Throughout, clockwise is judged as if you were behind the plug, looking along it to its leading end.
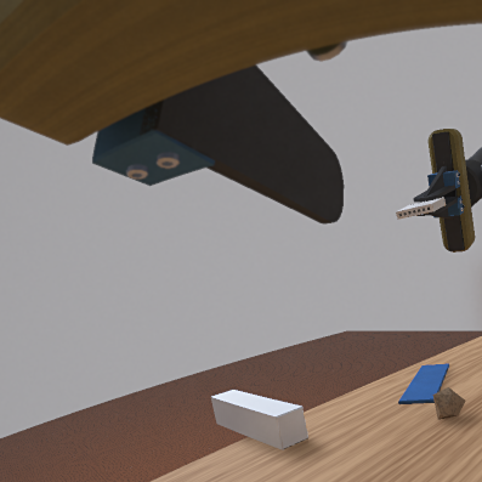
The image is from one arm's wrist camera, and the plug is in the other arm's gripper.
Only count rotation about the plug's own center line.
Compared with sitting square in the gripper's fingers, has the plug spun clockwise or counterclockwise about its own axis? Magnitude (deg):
clockwise, 5.0 degrees
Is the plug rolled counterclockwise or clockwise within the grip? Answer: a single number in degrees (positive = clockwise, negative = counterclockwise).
+5.0
